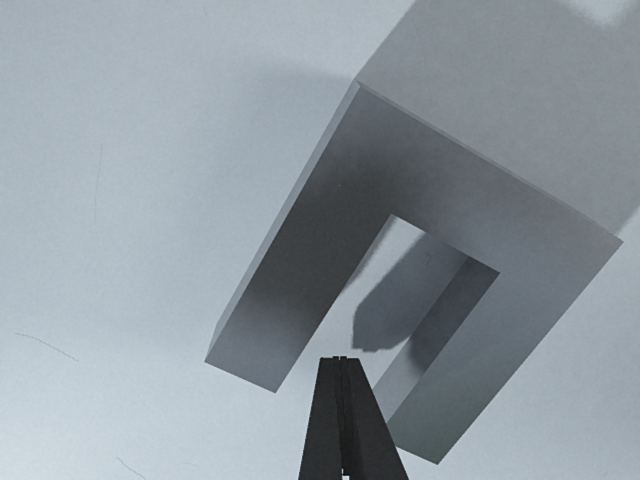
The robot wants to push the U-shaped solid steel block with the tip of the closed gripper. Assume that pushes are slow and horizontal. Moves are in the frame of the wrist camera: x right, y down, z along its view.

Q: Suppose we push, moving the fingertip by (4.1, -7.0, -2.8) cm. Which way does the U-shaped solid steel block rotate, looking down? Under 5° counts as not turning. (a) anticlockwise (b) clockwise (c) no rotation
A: c

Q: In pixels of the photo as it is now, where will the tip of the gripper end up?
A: (510, 120)

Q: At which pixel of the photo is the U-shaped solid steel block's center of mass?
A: (408, 272)

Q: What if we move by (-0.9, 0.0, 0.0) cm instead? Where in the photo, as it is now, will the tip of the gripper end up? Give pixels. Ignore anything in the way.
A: (306, 375)
